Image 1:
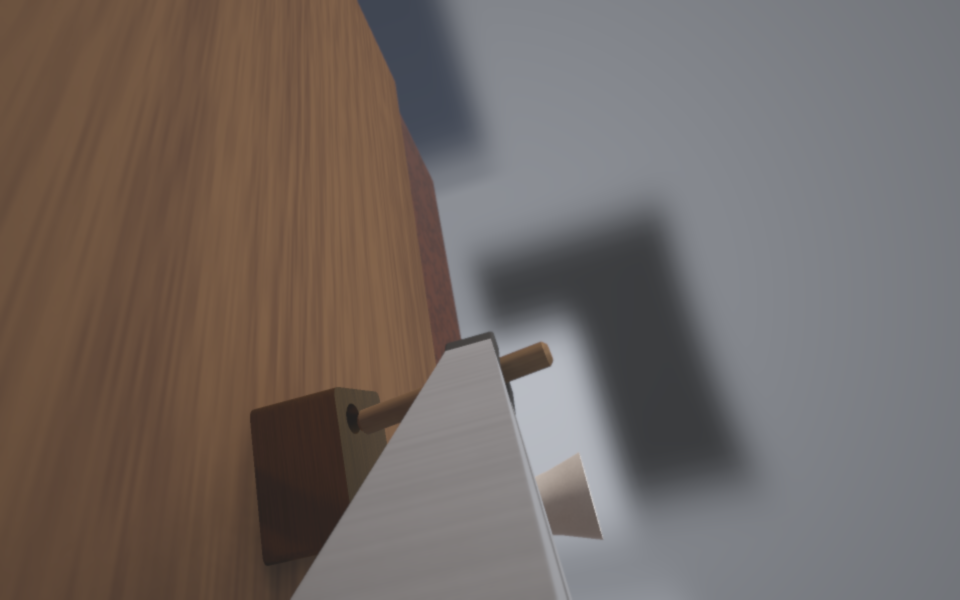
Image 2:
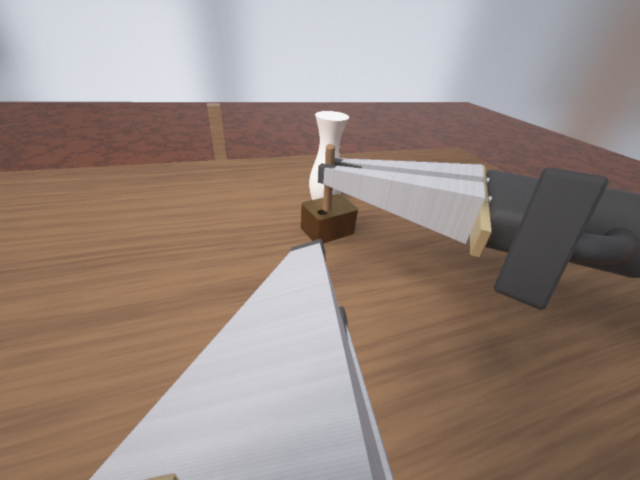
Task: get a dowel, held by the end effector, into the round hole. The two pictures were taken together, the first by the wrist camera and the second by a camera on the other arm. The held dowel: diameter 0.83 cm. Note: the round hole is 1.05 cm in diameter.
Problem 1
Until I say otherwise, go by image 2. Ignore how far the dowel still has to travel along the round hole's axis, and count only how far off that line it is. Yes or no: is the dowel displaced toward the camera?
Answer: Yes
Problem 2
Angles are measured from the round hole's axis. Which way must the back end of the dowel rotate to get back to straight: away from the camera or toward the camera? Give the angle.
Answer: Away from the camera, 6°
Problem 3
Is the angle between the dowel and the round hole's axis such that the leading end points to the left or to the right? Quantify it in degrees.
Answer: 2° right
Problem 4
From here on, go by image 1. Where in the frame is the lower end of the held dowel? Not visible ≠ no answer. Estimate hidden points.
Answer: (361, 423)
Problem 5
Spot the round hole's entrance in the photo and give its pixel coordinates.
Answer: (353, 418)
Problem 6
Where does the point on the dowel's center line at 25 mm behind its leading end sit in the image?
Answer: (430, 397)
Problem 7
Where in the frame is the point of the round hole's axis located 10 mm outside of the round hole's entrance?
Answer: (380, 411)
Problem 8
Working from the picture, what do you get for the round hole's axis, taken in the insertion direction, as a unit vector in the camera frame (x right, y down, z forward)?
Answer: [-0.96, 0.27, 0.12]
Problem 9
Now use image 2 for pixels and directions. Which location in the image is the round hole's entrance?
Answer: (322, 212)
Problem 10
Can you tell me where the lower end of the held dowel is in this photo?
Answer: (327, 209)
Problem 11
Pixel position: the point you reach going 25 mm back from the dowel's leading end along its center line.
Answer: (328, 187)
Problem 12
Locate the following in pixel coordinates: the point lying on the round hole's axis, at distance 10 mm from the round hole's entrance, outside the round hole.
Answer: (322, 203)
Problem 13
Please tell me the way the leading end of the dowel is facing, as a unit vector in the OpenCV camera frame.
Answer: [-0.02, 0.73, 0.68]
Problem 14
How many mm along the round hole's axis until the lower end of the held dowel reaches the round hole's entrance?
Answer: 5 mm
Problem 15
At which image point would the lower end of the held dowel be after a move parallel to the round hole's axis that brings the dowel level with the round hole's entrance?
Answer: (326, 213)
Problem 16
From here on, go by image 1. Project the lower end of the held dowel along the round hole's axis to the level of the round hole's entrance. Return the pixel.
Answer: (348, 426)
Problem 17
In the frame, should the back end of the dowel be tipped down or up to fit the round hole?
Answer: down
